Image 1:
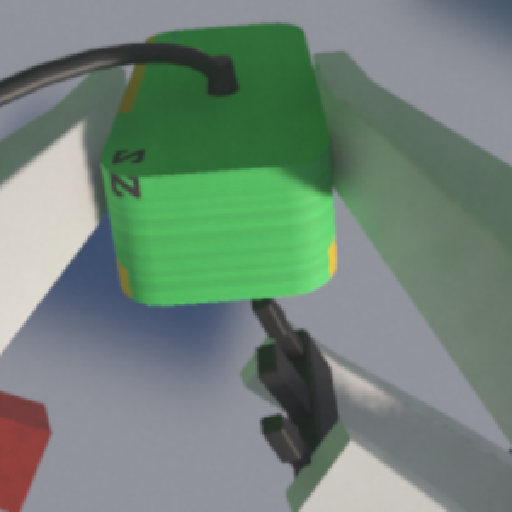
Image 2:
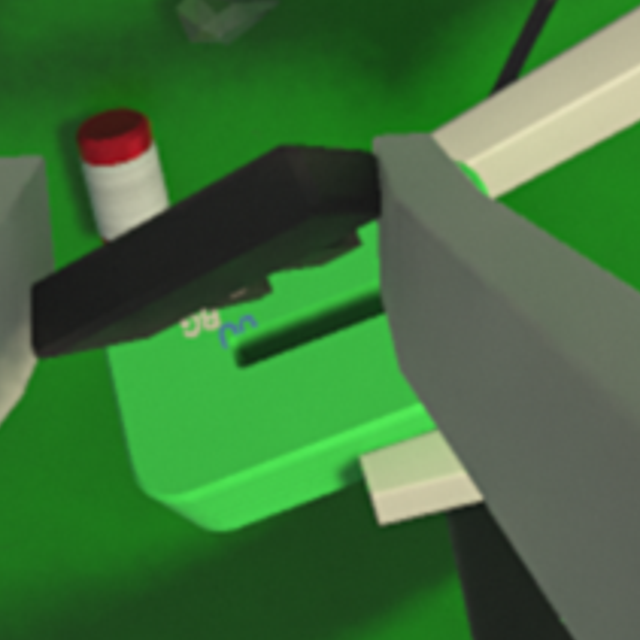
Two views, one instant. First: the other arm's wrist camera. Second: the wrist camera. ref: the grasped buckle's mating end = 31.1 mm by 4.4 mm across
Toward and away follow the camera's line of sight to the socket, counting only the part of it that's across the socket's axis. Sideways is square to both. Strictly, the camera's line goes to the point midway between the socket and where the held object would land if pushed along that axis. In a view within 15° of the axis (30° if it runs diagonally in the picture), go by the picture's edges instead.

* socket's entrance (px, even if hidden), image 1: x=233, y=200
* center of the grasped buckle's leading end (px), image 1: x=265, y=358
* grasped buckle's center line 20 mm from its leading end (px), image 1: x=296, y=398
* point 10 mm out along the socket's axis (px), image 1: x=238, y=243
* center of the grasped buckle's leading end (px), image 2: x=337, y=239
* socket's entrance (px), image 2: x=331, y=316
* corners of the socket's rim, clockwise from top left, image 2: x=227, y=338, x=425, y=261, x=438, y=293, x=237, y=371
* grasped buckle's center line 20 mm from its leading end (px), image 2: x=267, y=245
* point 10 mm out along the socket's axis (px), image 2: x=317, y=293
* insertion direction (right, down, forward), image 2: [0.24, 0.51, 0.83]
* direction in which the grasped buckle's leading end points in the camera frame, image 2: [0.43, 0.12, 0.90]
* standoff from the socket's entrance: 33 mm
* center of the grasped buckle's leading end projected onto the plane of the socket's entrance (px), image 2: x=383, y=322
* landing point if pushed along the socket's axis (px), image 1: x=253, y=219

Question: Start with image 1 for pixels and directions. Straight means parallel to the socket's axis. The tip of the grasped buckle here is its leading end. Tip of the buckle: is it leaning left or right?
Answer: Left.

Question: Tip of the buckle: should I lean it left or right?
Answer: Right.

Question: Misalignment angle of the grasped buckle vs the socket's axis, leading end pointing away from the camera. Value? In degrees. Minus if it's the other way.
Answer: -19

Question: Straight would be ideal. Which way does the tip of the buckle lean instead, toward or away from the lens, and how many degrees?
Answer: Toward the lens, 19°

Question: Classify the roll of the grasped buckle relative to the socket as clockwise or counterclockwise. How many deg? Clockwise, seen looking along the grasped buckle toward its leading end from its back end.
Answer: 1° counterclockwise

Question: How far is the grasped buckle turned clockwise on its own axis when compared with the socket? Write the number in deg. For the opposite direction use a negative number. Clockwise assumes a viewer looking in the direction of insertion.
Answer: -1

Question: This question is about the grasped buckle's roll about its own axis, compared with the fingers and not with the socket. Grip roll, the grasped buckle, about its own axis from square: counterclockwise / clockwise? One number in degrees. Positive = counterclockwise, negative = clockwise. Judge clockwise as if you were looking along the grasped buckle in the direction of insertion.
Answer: +22

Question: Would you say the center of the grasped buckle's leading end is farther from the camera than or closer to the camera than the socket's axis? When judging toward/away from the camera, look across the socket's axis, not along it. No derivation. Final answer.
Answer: closer

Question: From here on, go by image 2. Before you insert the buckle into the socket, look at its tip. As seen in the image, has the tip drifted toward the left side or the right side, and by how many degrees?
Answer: The right side, 22 degrees

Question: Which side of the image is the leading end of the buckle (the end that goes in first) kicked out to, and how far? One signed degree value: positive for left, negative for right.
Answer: -22°
